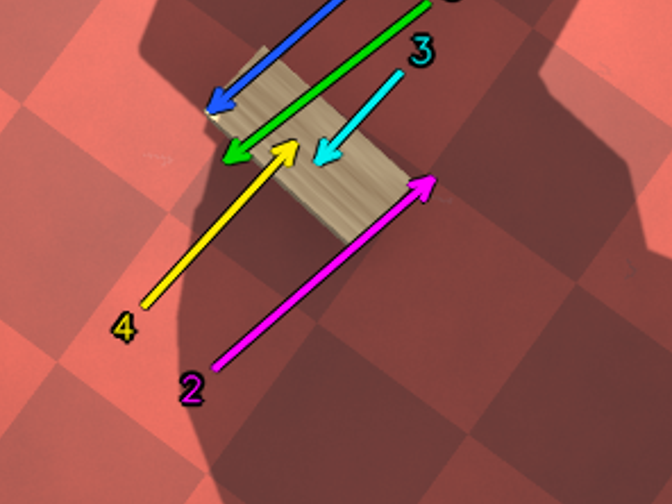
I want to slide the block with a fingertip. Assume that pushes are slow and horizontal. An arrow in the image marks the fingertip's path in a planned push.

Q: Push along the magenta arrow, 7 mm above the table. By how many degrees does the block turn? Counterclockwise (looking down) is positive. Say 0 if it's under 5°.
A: 56
